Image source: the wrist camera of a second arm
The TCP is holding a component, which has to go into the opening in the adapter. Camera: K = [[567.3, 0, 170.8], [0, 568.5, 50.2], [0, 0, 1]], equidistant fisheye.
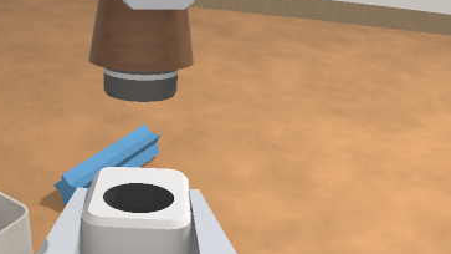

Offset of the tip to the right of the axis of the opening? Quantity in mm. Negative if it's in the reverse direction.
-0.3
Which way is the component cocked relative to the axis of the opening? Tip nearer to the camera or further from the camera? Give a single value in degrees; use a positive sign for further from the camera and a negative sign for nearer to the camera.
0
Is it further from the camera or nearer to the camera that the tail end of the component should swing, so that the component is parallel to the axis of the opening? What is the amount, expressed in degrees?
0°
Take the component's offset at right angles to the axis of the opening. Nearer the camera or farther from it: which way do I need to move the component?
Farther from it.
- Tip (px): (140, 92)
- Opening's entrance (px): (138, 197)
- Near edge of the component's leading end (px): (139, 101)
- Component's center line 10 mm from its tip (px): (141, 48)
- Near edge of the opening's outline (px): (138, 213)
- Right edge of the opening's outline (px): (174, 197)
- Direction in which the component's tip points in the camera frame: [-0.04, 0.98, 0.18]
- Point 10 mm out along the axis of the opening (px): (139, 159)
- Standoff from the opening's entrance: 27.9 mm
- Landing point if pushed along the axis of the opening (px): (137, 206)
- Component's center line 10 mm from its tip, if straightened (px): (141, 48)
